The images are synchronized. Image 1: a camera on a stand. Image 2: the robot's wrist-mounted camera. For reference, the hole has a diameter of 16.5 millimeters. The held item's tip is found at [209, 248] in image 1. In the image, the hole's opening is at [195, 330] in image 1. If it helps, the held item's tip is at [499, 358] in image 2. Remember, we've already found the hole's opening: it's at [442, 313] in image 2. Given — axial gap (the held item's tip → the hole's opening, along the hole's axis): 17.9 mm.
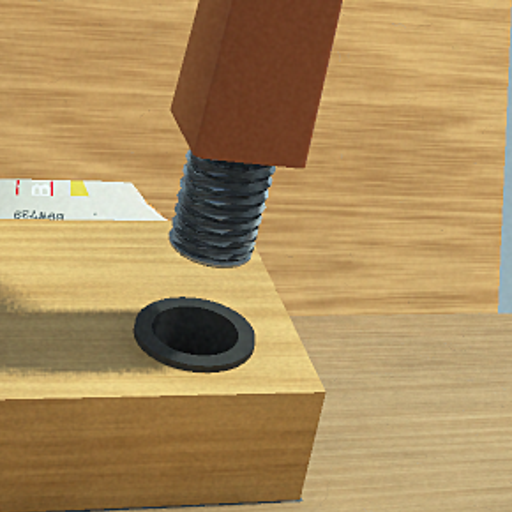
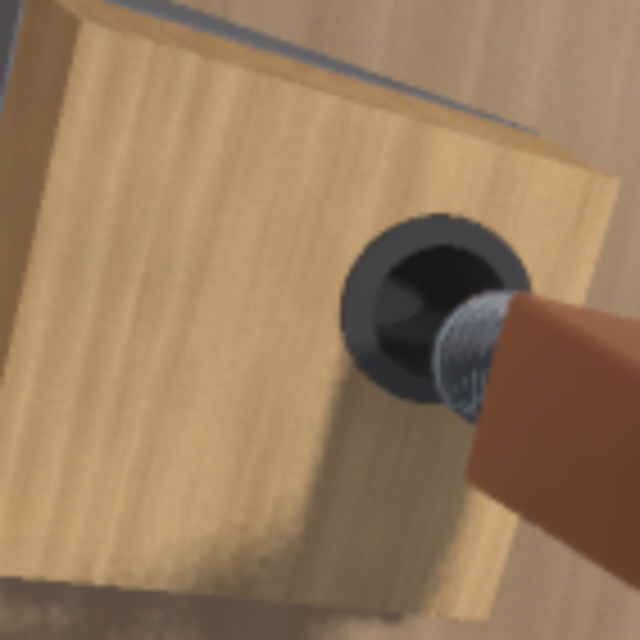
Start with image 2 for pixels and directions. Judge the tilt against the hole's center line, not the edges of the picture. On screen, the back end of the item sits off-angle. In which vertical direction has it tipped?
Up
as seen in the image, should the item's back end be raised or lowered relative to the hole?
it should be lowered.
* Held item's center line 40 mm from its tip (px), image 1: [261, 36]
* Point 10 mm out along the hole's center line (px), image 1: [202, 285]
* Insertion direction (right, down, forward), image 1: [-0.16, 0.79, 0.60]
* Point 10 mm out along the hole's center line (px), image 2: [473, 338]
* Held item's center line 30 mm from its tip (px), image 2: [612, 428]
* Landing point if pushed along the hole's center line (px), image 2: [441, 311]
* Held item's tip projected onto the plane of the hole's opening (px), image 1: [196, 329]
